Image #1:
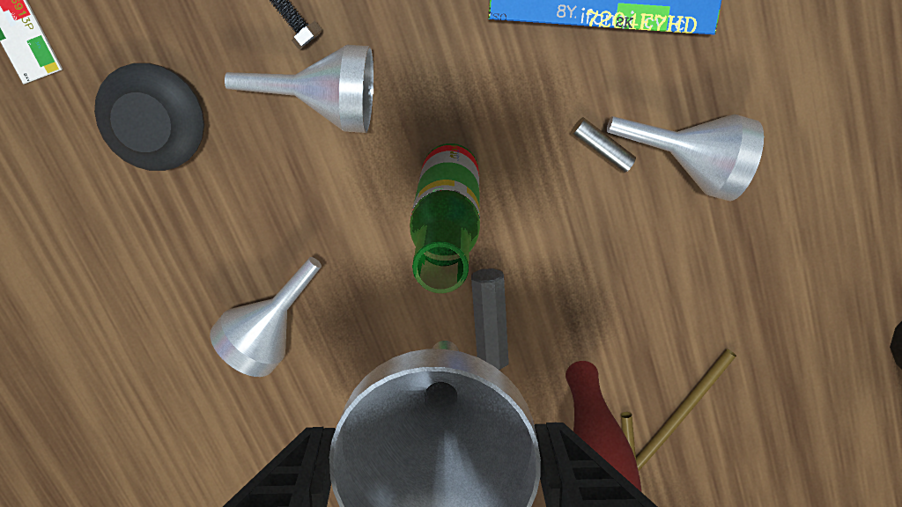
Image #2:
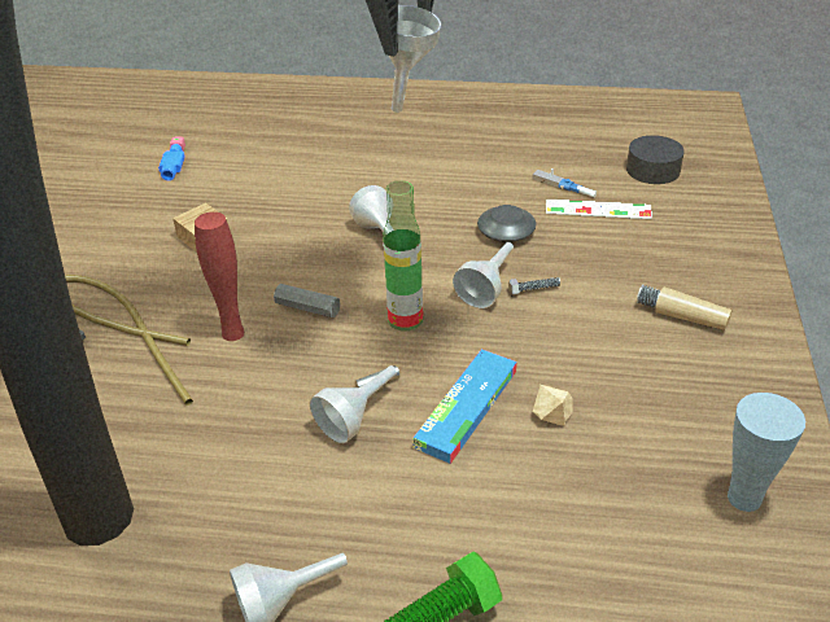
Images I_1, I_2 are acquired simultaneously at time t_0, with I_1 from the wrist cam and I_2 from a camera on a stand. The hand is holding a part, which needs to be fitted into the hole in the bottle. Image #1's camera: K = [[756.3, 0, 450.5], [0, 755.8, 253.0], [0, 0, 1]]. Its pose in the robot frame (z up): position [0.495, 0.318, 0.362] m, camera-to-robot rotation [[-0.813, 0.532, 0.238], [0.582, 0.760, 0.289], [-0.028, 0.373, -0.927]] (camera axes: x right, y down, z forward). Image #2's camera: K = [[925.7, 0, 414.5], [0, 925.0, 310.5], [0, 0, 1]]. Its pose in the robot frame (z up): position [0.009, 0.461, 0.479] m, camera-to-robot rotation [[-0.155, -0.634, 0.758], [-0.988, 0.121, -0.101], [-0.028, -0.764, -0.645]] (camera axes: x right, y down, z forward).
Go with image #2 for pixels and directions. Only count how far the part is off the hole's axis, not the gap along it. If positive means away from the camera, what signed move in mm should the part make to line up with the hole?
+4.5 mm
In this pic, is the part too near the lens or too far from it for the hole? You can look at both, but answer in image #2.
Too near
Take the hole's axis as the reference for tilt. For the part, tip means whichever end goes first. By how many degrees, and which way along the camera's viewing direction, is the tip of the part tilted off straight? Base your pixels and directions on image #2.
5.5° away from the camera
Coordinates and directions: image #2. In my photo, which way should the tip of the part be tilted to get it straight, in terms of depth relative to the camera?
Toward the camera
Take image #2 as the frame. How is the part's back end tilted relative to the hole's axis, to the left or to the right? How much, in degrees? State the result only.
Right, 9.4°
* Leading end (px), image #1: [445, 354]
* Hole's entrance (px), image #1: [440, 268]
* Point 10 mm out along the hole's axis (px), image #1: [439, 280]
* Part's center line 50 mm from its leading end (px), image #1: [437, 434]
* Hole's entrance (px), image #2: [399, 187]
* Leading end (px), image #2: [396, 109]
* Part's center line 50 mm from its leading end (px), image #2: [406, 40]
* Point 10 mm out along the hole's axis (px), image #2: [399, 175]
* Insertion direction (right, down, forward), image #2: [0.03, 0.76, 0.64]
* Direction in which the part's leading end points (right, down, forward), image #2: [-0.14, 0.70, 0.70]
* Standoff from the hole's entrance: 63.6 mm
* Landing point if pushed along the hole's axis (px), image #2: [400, 190]
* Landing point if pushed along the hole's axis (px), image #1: [451, 261]
